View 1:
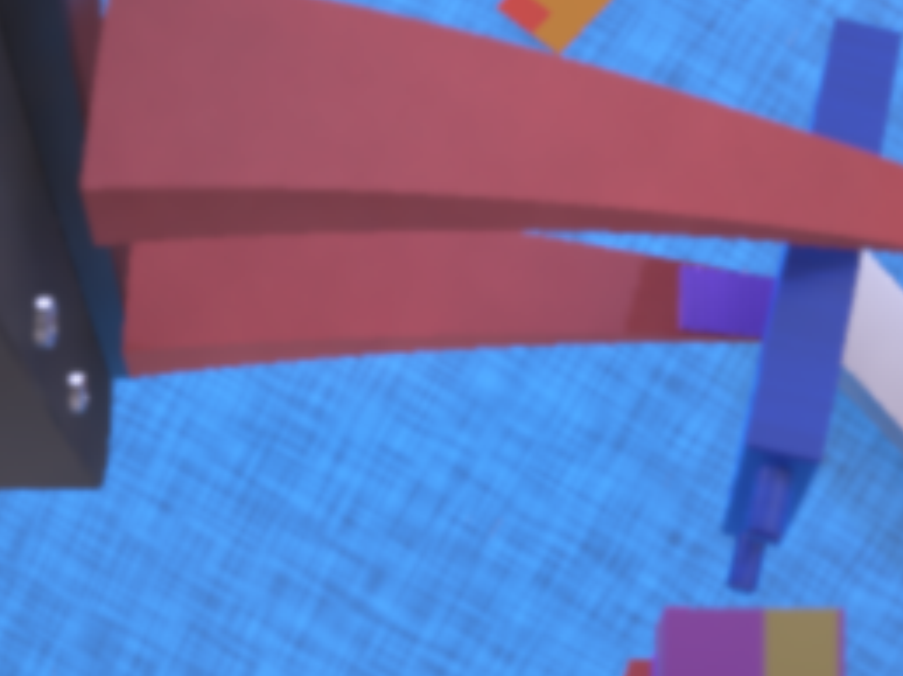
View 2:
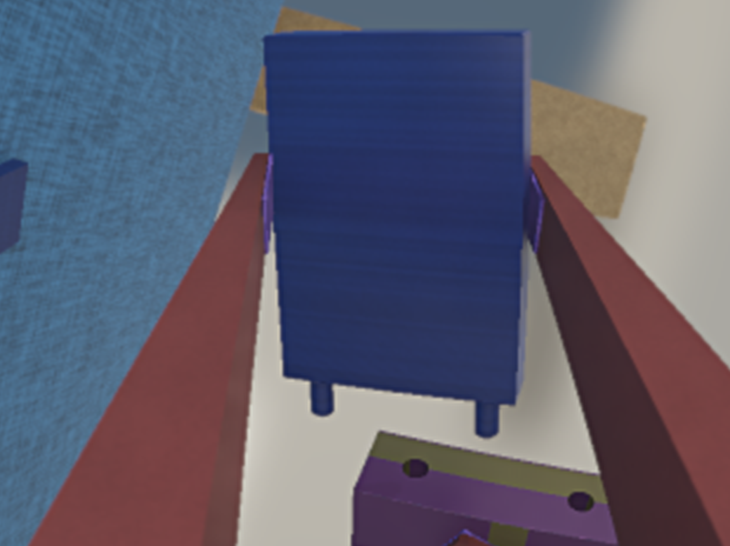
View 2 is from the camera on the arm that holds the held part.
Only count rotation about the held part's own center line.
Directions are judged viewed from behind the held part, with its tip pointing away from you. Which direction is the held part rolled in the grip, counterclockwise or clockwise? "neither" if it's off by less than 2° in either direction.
clockwise
